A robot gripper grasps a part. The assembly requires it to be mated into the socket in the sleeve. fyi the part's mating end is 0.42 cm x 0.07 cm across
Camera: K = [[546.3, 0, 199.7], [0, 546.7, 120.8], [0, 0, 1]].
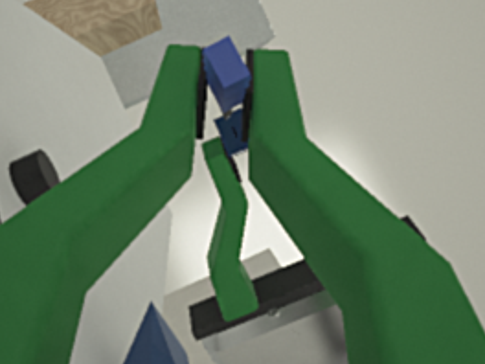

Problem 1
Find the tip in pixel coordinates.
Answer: (223, 114)
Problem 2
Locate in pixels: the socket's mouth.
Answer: (234, 132)
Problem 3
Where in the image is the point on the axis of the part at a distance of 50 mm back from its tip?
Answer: (225, 78)
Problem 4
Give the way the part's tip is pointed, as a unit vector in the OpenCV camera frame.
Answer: [0.03, 0.13, 0.99]
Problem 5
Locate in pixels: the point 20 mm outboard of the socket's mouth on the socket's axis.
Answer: (231, 129)
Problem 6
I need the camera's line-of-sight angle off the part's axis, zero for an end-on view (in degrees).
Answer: 8°
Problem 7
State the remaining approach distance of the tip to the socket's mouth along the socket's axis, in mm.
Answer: Unclear when looking along the axis: roughly 25 to 45 mm. A look from the side would help.
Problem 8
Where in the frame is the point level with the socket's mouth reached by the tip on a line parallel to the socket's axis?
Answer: (230, 121)
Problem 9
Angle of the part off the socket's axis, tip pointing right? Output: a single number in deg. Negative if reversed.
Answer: -5
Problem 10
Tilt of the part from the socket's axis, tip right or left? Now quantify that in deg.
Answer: left, 5°
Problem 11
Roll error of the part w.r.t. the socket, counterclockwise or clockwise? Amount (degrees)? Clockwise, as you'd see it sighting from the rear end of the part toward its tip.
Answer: Unclear from this view: somewhere between 3° clockwise and 32° counterclockwise. I'd look again from closer, or from another side.
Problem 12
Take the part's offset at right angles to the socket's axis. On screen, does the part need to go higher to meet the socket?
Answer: No
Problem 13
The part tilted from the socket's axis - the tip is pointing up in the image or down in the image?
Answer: down
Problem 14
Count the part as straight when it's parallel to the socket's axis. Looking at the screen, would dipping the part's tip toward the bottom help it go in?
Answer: No
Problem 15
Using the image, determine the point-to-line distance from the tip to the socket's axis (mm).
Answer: 4.0 mm
